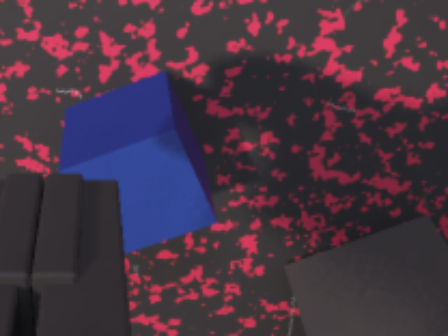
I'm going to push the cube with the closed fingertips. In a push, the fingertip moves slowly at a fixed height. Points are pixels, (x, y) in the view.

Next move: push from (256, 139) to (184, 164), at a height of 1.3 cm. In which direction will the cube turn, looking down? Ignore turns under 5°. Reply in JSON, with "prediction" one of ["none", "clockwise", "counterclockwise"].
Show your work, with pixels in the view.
In the view, it goes mostly left.
The center of mass is at (137, 162). Projected to the push's height, it's at (137, 157).
The push's line passes below the center of mass.
Pushing left, below the center of mass, turns it clockwise.
Answer: {"prediction": "clockwise"}
